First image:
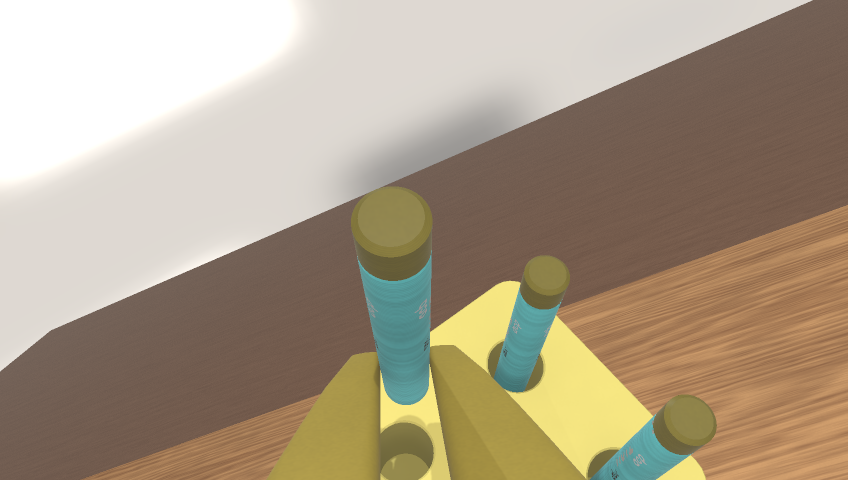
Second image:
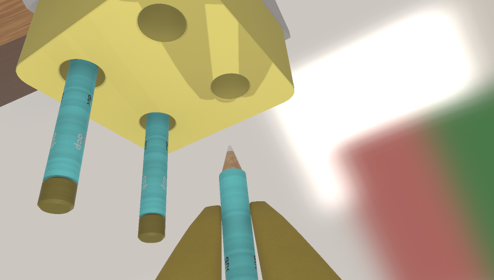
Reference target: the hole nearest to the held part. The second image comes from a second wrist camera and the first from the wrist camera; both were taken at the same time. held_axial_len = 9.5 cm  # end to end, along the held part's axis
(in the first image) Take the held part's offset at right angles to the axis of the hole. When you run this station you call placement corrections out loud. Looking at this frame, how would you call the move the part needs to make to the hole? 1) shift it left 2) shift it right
1
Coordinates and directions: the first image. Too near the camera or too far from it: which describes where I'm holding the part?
Too far from it.
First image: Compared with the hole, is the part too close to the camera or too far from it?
Too far
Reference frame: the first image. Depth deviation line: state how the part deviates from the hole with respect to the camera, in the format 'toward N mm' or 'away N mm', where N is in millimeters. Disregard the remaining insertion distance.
away 7.0 mm
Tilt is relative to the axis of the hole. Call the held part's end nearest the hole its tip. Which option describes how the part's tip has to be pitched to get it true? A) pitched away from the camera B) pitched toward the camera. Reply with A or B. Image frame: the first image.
B
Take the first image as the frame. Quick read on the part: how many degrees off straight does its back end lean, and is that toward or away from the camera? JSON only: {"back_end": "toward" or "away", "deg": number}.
{"back_end": "toward", "deg": 4}
